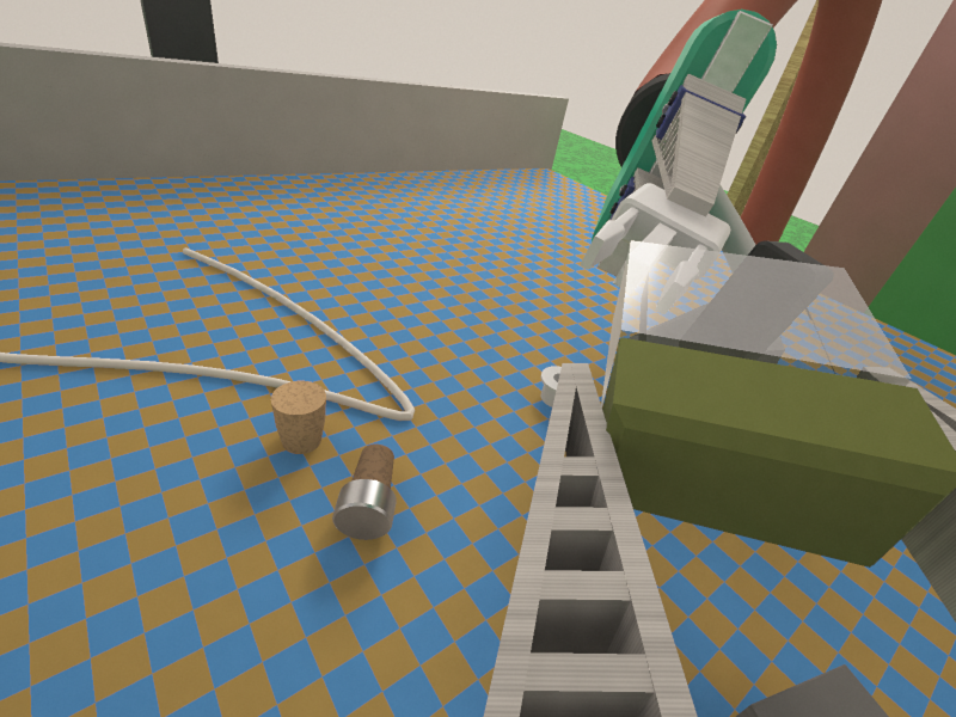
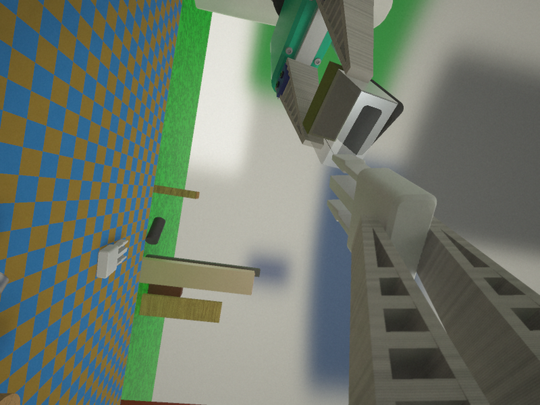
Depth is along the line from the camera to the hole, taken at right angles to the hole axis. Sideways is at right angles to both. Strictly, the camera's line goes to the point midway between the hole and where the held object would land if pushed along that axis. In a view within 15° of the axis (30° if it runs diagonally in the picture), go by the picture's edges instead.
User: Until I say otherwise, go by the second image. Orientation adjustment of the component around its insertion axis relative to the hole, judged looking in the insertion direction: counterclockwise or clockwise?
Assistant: clockwise

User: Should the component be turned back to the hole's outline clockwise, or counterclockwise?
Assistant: clockwise

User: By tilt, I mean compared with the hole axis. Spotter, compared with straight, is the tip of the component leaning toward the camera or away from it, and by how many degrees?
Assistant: Away from the camera, 13°

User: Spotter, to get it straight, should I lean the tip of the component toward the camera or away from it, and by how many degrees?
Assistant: Toward the camera, 13°

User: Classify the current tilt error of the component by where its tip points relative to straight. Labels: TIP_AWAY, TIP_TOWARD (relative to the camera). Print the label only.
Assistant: TIP_AWAY

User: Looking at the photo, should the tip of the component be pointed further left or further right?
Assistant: It should be pointed further right.

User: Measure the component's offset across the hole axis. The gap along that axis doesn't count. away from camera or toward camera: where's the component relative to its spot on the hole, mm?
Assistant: away from camera, 3.8 mm

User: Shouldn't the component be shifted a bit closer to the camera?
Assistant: Yes

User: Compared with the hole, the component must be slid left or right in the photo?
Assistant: Right
